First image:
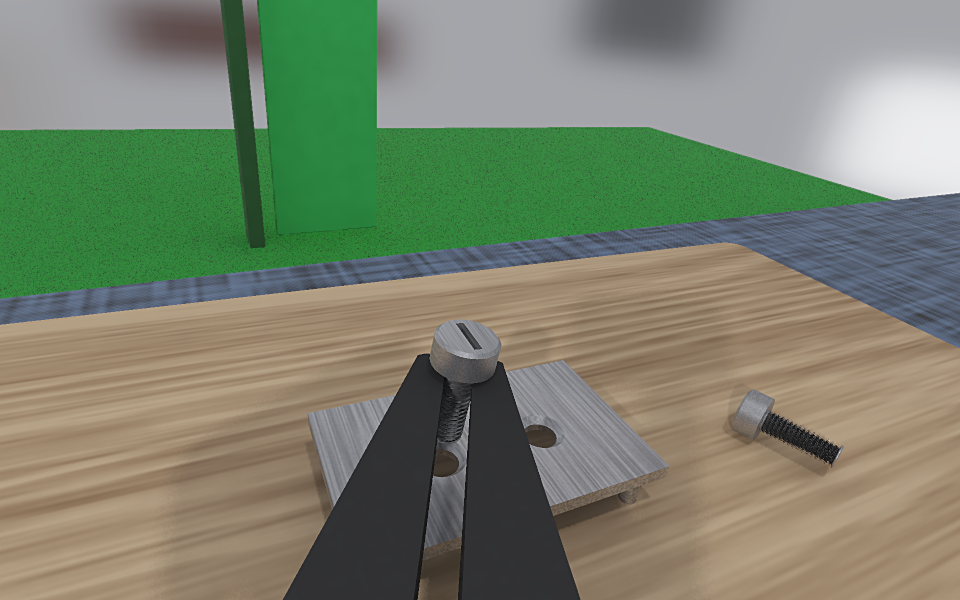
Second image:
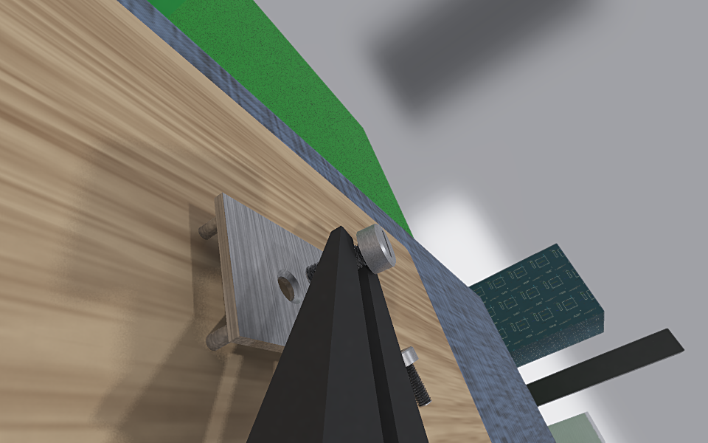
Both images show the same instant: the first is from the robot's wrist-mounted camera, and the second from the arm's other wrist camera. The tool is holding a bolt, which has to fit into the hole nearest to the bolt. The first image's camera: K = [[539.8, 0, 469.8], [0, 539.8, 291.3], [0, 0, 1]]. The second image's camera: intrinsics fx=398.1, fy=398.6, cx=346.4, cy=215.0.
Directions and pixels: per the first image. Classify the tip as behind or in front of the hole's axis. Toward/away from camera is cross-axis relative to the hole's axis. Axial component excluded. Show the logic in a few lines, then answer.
The first image: tip at [445, 433], hole at [441, 457]
The second image: tip at [311, 277], hole at [290, 286]
Let g be the gap along the axis, d the offset away from the first image's camera, and s the offset to the right in the first image
s ≈ 0.7 mm
In the first image it looks 5.7 mm out along the axis: 0.71 g + 0.7 d = 5.7
In the second image it looks 1.0 mm across the axis (down is positive): -0.54 d + 0.84 s = 1.0
Solving: g = 8.8 mm, d = -0.8 mm
Answer: in front

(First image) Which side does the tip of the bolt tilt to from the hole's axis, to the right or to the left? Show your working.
Tip at [445, 433]
20 mm back along its center line: [461, 367]
If it were straight, that would be at [451, 366]
The difference has a component of 9.8 px to the right
At about 4.37 px/mm, that's 9.8 / 4.37 = 2.2 mm
Its tail end leans asin(2.2 / 20) = 6° that way, so its tip points to the left
Answer: left

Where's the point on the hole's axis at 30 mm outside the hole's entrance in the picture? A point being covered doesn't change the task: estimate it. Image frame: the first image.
[449, 359]

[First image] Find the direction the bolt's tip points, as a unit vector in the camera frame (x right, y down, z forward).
[-0.20, 0.87, 0.45]

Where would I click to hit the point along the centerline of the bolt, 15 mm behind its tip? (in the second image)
[349, 260]

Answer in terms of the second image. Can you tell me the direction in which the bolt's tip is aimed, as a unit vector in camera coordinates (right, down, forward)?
[-0.88, 0.42, 0.24]

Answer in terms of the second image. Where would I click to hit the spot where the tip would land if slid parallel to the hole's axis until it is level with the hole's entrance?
[291, 288]

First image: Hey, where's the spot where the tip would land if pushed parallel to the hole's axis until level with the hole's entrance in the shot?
[443, 459]

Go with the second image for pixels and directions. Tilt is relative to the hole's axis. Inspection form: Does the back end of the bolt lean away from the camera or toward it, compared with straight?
The back end leans 3° away from the camera.
